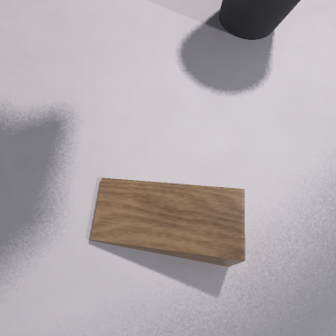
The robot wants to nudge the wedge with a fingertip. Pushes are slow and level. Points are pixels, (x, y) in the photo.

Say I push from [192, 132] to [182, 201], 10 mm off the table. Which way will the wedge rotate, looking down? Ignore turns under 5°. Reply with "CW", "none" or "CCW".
none

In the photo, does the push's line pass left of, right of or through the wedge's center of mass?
Through it

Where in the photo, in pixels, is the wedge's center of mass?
[182, 220]
